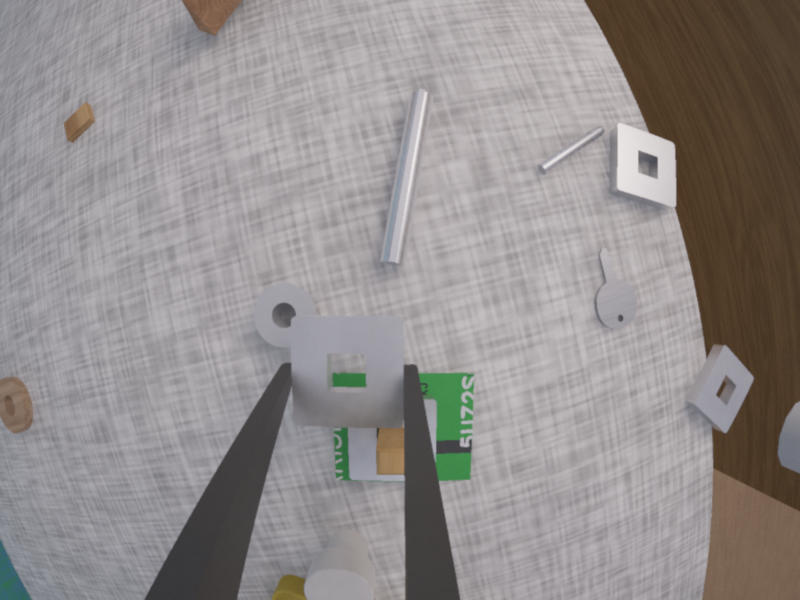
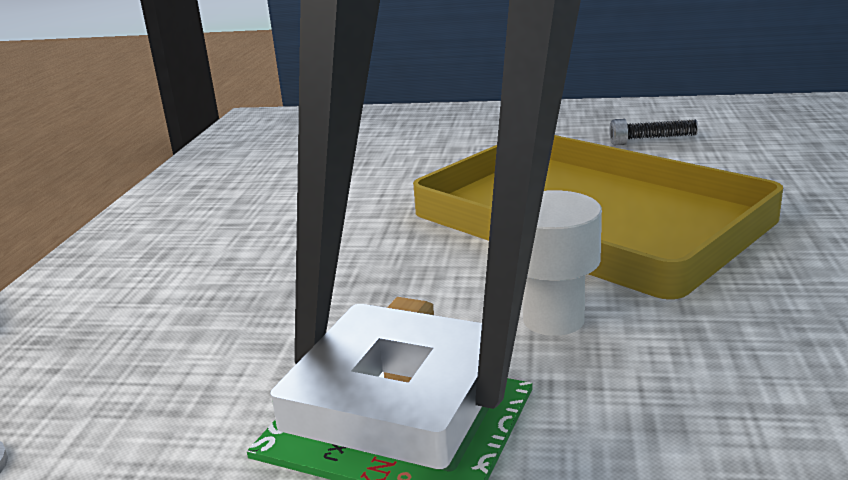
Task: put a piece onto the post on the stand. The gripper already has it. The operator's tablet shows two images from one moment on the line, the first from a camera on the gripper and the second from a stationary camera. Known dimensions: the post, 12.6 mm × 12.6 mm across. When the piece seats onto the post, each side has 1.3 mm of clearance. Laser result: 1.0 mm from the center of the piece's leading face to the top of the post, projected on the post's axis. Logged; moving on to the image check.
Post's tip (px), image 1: (390, 463)
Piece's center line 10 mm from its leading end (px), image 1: (346, 373)
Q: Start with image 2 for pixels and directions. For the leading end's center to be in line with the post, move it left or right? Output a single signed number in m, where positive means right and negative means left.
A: 0.005
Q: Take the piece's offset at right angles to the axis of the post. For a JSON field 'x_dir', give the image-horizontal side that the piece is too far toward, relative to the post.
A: left
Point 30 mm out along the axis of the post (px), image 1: (388, 493)
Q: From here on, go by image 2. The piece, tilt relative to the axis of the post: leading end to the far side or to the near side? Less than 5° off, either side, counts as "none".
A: none
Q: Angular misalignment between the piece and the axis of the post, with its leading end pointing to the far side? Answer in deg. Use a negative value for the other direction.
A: 0
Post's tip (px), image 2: (405, 306)
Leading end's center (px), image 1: (349, 369)
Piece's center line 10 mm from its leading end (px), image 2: (393, 360)
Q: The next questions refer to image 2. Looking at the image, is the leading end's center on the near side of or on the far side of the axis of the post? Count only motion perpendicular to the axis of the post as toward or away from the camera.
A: Near side
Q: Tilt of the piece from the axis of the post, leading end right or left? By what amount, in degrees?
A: 0°
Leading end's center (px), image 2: (396, 394)
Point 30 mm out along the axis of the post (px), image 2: (396, 214)
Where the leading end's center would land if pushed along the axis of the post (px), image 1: (350, 368)
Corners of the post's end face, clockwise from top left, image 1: (379, 452), (402, 453), (401, 473), (379, 473)
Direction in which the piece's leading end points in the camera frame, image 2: [0.07, 0.91, 0.42]
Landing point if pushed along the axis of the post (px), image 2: (396, 397)
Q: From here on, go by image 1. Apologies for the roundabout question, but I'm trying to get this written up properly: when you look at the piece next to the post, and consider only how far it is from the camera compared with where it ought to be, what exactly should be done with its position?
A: Move it farther from the camera
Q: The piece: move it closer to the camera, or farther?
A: Farther
